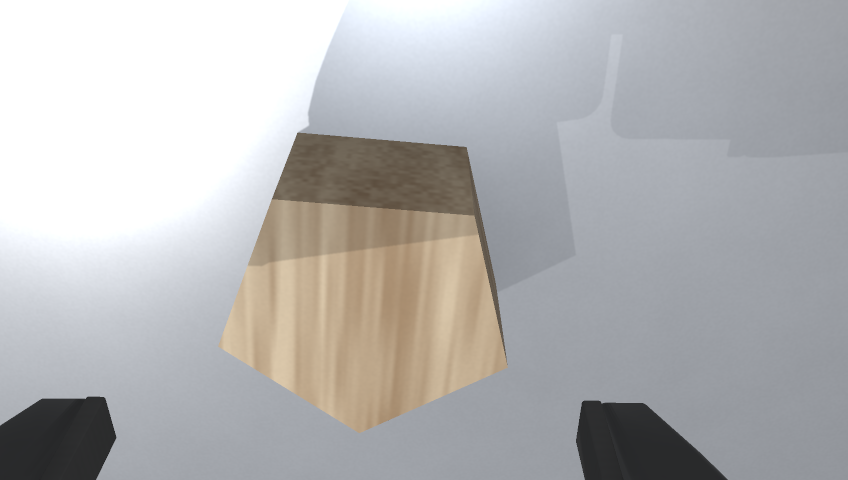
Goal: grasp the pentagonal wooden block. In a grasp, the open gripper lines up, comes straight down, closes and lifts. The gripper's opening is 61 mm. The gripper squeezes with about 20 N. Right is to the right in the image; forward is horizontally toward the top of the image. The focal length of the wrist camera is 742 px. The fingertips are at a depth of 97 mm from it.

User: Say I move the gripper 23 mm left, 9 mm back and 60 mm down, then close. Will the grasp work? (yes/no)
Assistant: no

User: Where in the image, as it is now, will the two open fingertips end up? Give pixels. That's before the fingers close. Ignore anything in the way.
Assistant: [117, 240] and [412, 242]

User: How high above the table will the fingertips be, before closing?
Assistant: -5 mm

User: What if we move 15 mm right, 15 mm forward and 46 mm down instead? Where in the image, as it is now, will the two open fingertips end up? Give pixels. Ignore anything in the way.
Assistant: [275, 163] and [627, 166]

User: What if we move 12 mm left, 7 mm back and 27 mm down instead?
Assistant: [108, 331] and [474, 334]
